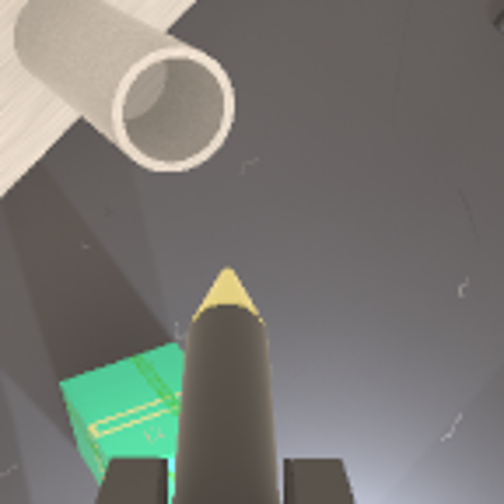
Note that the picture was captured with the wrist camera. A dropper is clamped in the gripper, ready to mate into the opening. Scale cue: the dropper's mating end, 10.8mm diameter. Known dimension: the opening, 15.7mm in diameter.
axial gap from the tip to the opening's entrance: 4 mm
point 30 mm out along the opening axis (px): (250, 161)
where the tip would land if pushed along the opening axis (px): (219, 267)
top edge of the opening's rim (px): (173, 57)
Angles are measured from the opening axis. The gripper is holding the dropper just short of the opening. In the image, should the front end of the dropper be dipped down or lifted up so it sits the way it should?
up
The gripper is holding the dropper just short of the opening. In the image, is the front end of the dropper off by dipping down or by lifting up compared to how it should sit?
down
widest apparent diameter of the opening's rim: 108 px
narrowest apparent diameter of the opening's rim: 99 px
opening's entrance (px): (174, 110)
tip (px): (227, 275)
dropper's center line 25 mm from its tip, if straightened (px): (293, 335)
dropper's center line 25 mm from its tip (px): (227, 334)
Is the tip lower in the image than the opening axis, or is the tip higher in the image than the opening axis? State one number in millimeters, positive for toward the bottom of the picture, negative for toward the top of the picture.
+25
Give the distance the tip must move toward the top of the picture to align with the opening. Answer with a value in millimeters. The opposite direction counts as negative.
+25
